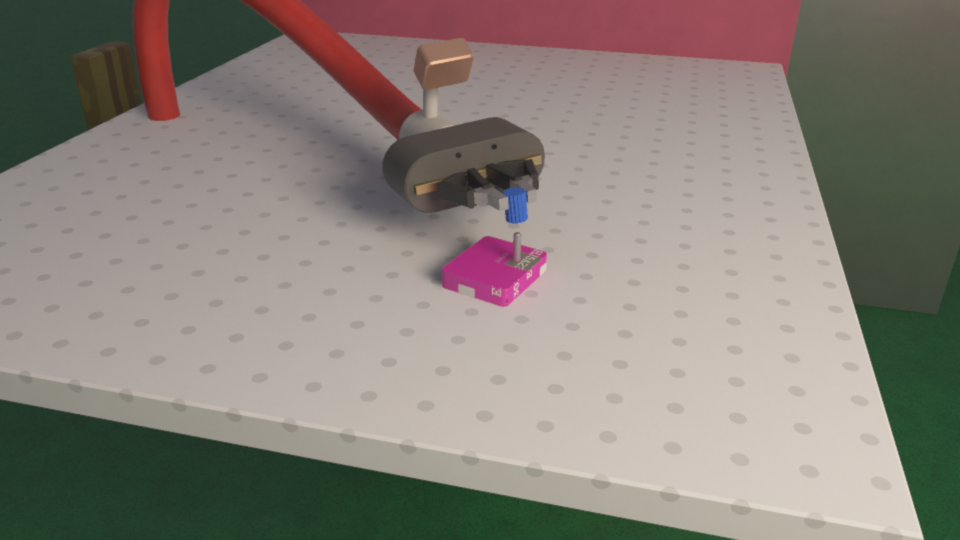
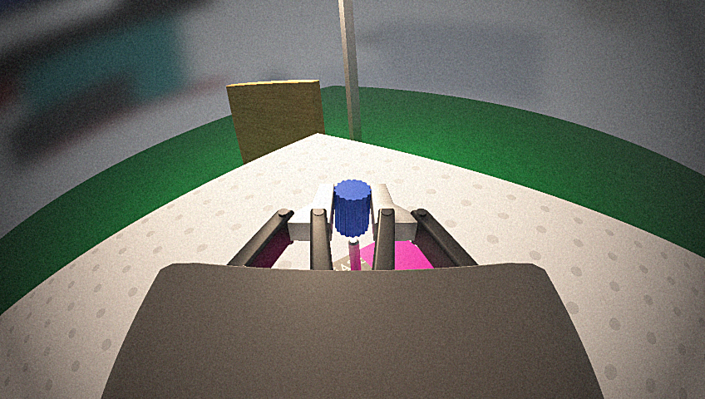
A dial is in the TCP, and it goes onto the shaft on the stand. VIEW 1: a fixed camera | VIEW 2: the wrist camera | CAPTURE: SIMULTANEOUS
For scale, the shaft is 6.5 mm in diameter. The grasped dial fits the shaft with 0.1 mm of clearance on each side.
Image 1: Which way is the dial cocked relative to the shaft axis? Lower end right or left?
Right
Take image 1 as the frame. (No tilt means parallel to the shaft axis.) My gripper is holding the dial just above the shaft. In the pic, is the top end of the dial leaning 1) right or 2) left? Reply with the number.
2
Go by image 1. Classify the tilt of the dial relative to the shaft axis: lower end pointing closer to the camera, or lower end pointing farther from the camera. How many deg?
Closer, 2°
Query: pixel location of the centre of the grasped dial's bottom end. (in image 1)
(516, 219)
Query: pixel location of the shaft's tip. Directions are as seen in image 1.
(517, 232)
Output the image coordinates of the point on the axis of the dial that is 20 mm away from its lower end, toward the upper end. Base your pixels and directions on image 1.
(514, 196)
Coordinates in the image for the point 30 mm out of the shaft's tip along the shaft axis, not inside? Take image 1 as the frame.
(518, 199)
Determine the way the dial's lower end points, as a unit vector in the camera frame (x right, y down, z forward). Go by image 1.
[0.11, 0.89, 0.44]
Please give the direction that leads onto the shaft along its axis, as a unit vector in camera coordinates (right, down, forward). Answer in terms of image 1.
[-0.01, 0.88, 0.48]
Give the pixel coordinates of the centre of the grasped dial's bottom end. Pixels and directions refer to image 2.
(351, 225)
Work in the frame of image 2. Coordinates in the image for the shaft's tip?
(353, 240)
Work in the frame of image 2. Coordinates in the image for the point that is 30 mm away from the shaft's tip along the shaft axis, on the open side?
(349, 194)
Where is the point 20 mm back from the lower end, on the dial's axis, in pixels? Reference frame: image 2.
(352, 195)
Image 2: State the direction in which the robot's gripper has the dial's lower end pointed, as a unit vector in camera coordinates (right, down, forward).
[-0.02, 0.80, 0.60]
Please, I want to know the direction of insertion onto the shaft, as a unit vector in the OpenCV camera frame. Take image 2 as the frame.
[0.07, 0.85, 0.53]
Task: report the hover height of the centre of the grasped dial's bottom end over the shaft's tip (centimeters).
1.16 cm
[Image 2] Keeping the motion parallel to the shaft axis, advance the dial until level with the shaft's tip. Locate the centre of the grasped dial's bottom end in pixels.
(353, 242)
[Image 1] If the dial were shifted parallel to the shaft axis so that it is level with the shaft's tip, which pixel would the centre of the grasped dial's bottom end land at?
(516, 232)
